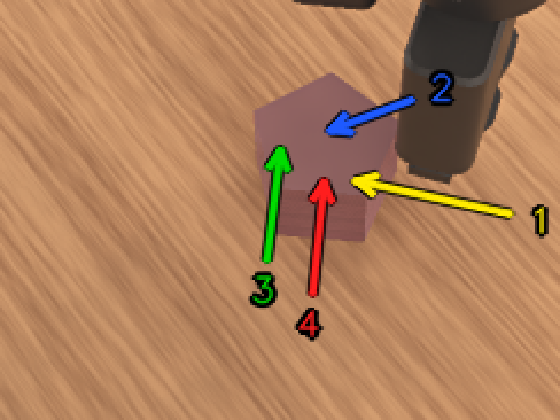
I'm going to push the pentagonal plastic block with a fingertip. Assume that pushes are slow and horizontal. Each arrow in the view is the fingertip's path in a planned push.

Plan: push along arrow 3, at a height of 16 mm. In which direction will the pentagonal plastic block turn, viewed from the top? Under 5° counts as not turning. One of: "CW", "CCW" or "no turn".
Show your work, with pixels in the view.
The push goes from (267, 259) to (280, 150).
In the view, it goes mostly up.
The center of mass is at (324, 161).
The push's line passes left of the center of mass.
Pushing up, left of the center of mass, turns it clockwise.
Answer: CW
